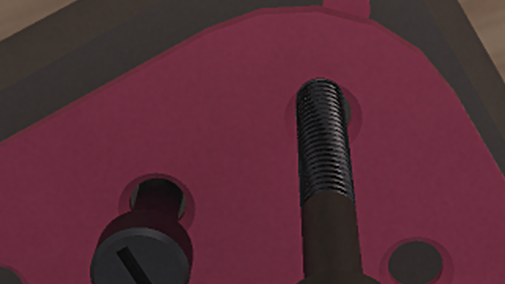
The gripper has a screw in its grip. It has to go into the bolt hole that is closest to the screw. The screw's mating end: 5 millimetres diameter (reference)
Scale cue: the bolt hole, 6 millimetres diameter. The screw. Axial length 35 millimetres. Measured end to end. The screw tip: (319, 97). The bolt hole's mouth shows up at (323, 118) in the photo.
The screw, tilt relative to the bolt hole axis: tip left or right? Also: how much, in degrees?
1° left

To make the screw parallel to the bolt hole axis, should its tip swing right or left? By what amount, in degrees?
1° right

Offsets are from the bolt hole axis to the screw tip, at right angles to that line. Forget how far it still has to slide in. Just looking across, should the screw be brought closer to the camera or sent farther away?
farther away

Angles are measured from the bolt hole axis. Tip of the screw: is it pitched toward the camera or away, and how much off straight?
Toward, 11°

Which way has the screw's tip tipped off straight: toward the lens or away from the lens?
Toward the lens, by 11°.

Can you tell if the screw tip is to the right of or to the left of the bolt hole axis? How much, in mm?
0.3 mm left

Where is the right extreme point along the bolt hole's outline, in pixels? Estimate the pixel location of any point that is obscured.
(352, 117)

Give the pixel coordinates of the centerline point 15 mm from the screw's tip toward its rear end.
(326, 191)

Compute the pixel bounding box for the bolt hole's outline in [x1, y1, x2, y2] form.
[294, 91, 351, 145]

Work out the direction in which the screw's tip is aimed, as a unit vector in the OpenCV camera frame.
[-0.06, -0.38, 0.92]

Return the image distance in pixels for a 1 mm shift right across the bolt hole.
9.6

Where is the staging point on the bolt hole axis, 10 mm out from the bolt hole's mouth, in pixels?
(324, 160)

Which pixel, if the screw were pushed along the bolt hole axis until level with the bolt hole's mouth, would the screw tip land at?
(319, 86)

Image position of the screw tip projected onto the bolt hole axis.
(323, 130)
